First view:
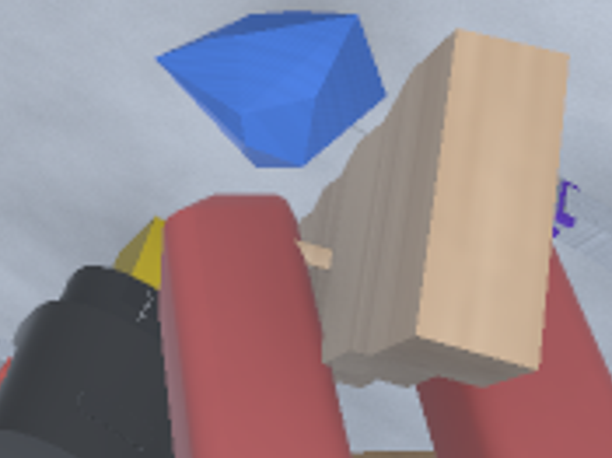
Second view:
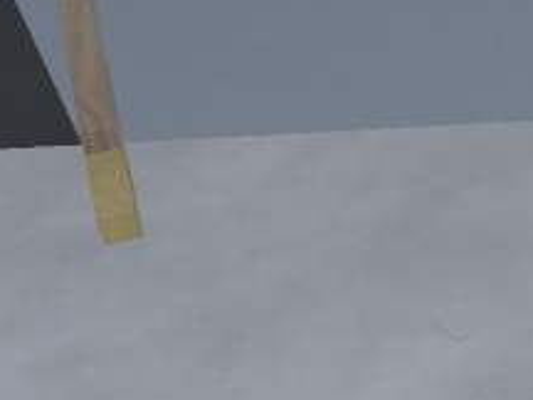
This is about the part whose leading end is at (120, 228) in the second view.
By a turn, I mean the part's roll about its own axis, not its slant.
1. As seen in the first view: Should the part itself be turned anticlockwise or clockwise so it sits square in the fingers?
Anticlockwise
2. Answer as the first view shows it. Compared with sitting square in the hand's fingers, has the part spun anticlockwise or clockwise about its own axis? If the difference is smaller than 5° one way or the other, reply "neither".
Clockwise
